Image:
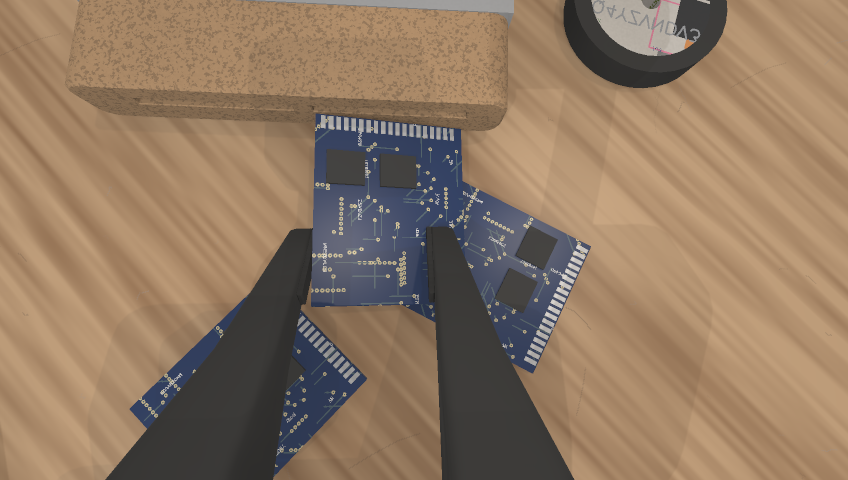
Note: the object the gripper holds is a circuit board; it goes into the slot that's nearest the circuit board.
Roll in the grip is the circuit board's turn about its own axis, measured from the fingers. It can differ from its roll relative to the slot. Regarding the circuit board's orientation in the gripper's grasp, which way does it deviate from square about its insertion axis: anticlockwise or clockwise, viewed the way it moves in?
Clockwise
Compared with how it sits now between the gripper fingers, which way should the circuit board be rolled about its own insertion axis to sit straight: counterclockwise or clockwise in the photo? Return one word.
counterclockwise
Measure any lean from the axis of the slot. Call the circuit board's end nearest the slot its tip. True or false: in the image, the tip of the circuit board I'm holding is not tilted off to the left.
False
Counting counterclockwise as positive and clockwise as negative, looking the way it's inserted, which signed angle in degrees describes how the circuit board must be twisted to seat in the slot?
14°
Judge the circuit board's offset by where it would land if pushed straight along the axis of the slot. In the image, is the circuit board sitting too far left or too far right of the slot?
Right
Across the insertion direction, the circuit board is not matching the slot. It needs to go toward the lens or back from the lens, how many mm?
Toward the lens, 2.2 mm.
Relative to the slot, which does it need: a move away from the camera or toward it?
toward
